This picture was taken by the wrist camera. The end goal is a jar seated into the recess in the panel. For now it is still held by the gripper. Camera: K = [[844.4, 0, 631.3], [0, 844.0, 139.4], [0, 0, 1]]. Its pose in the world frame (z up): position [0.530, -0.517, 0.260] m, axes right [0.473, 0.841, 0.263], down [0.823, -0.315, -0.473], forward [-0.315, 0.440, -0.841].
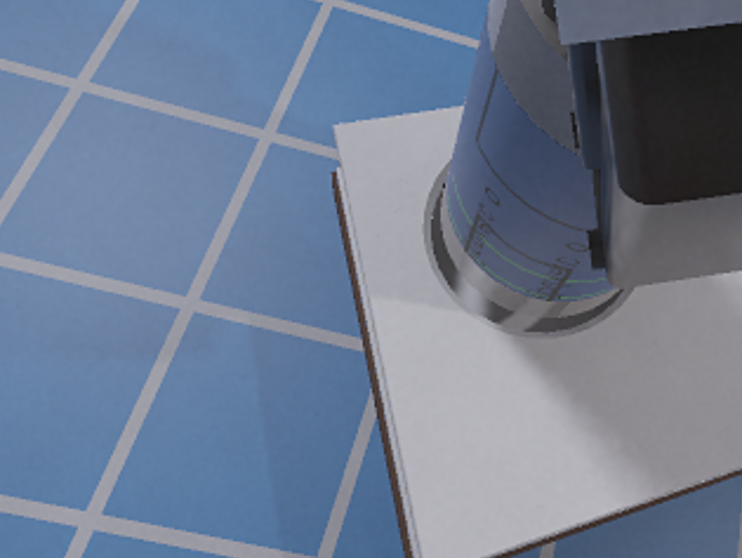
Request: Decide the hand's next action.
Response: It's lined up and straight, so push it straight in.

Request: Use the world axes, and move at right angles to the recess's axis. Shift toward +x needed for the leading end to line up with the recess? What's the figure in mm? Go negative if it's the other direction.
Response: -0.2

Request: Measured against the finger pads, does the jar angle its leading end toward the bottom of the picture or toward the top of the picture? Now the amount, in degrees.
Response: Up, 2°

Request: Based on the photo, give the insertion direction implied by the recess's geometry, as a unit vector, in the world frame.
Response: [0.00, 0.00, -1.00]

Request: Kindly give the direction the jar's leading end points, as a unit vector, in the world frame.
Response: [-0.04, 0.00, -1.00]

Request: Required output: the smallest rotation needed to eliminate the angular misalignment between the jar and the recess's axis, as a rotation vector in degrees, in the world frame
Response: [0, -2, 0]

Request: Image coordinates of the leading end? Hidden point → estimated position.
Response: [544, 218]

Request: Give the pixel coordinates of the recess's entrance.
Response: [539, 226]

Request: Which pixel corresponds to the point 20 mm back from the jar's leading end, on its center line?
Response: [561, 187]

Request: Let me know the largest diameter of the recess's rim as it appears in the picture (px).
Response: 211 px

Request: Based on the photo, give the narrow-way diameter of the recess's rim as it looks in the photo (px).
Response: 192 px

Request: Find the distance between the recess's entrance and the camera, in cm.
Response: 22.3 cm

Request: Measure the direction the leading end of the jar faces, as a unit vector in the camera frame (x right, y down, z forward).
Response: [-0.28, 0.44, 0.85]

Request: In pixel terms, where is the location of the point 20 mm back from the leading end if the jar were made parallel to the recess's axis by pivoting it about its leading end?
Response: [559, 185]

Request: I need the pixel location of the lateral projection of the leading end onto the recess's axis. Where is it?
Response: [542, 218]

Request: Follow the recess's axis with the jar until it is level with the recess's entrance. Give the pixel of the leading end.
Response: [541, 226]
